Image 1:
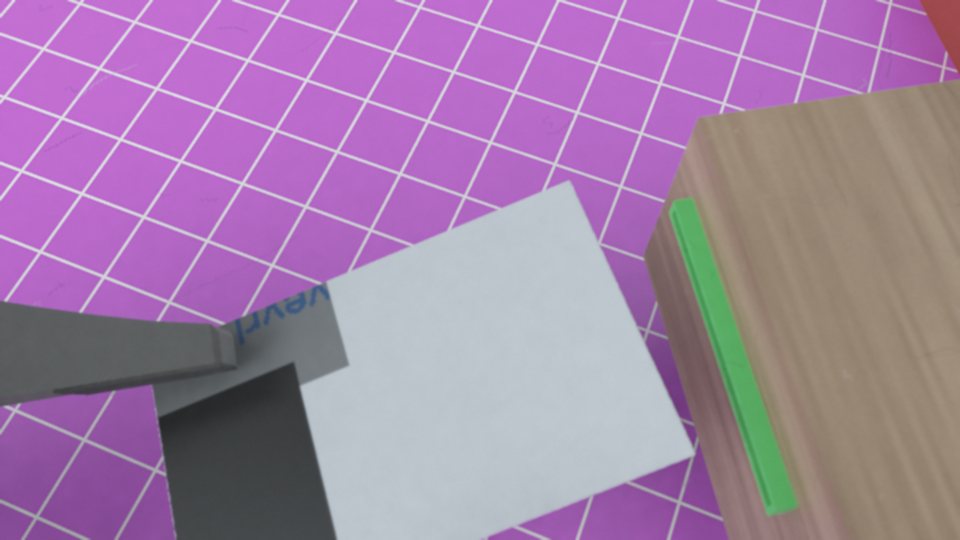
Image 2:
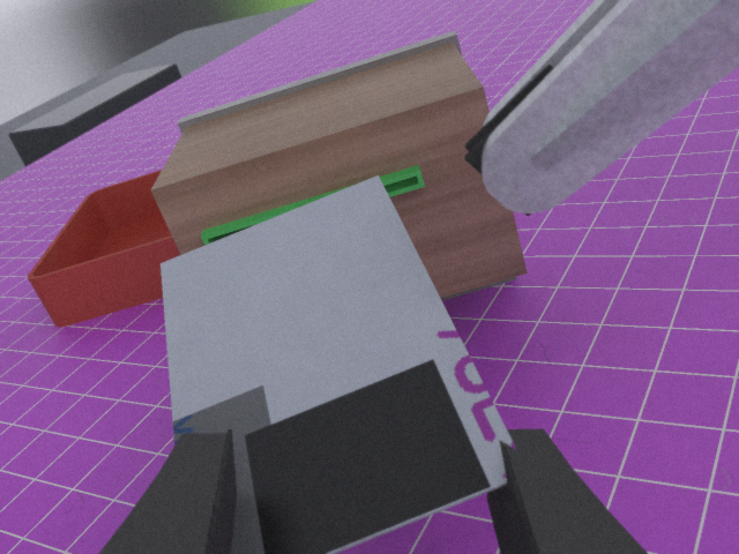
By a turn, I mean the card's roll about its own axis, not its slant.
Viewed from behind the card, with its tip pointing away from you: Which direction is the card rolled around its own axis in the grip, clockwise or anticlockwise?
Anticlockwise
